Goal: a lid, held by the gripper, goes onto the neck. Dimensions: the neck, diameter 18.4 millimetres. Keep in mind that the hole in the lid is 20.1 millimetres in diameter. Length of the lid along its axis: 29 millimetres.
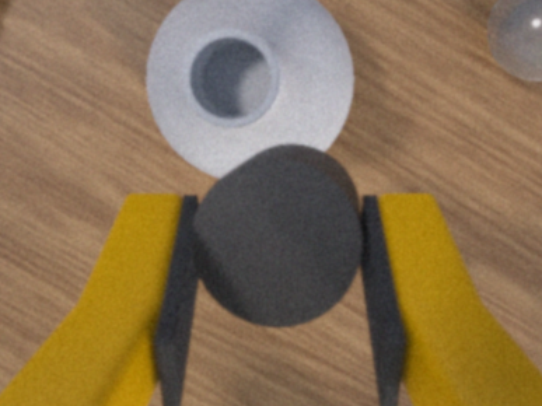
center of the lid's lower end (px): x=292, y=211
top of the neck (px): x=230, y=78
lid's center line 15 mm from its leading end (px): x=284, y=226
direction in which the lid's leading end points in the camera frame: [0.10, -0.11, 0.99]
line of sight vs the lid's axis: 11 degrees

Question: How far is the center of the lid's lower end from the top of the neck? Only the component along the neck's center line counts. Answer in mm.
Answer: Unclear from nearly end-on: roughly 0 to 6 mm. A look from the side would settle it.
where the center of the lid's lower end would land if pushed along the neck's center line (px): x=292, y=208

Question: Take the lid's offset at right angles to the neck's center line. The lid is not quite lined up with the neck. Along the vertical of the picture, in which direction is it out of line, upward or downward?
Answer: Downward

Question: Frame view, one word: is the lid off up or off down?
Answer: down

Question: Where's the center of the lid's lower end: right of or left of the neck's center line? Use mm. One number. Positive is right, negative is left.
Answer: 11.5

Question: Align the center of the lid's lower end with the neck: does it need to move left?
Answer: yes
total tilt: 4 degrees
